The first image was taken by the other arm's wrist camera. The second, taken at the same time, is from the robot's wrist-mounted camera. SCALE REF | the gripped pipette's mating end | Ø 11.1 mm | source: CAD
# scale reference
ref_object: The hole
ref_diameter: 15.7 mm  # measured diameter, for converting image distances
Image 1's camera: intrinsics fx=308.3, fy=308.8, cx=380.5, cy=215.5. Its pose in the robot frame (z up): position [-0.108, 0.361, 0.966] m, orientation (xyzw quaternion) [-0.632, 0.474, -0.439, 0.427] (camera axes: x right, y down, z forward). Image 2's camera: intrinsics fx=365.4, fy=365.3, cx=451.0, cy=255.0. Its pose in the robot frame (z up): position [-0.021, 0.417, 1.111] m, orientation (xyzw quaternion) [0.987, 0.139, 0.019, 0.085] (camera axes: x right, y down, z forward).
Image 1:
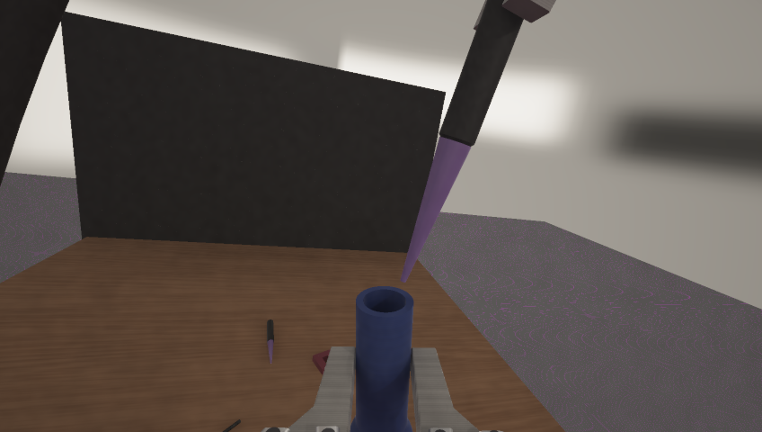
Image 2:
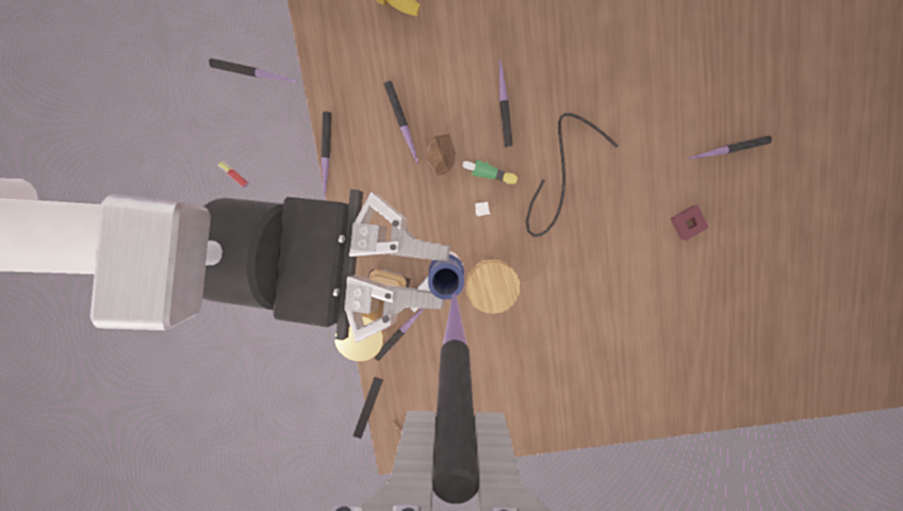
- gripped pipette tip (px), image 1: (403, 280)
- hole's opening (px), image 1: (384, 300)
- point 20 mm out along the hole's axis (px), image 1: (386, 248)
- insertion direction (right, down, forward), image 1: [-0.02, 0.96, 0.27]
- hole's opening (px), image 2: (445, 281)
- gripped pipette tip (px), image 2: (454, 295)
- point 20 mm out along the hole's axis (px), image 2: (445, 286)
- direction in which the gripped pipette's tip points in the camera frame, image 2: [0.01, -0.33, 0.94]
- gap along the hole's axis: 4.9 mm
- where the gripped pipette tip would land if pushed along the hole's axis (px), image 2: (454, 294)
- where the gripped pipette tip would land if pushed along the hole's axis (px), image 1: (402, 292)
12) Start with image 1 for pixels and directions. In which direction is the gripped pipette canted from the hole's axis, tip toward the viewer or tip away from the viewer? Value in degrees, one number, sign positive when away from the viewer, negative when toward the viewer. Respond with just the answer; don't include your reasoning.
-2.1
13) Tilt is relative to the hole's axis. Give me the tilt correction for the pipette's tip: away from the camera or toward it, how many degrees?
Away from the camera, 2.1°
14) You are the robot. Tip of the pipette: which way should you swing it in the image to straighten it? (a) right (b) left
a
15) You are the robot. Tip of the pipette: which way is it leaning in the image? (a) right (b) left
b
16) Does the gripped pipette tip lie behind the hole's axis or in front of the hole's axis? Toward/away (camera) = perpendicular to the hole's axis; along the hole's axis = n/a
behind
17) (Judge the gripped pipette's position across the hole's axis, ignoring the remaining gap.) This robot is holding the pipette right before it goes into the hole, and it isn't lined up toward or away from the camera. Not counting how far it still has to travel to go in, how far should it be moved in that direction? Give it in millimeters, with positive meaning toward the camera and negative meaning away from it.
+6.0 mm
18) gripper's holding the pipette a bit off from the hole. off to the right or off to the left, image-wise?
to the right
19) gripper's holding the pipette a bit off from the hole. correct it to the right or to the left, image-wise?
to the left
